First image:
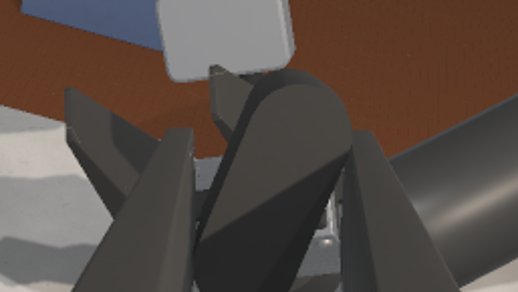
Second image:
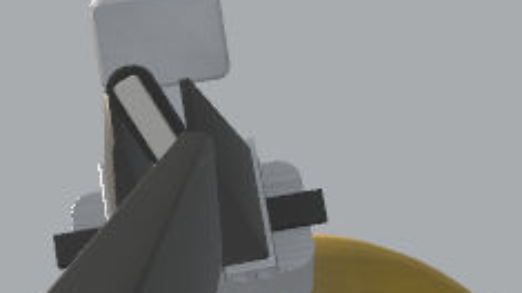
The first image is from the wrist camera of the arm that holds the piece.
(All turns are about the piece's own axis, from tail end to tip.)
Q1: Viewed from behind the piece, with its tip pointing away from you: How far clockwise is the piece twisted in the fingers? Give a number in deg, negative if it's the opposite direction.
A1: 22
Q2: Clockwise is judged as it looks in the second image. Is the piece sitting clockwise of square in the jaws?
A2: No
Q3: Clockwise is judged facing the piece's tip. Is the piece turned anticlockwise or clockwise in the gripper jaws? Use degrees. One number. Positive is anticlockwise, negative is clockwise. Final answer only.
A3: 22
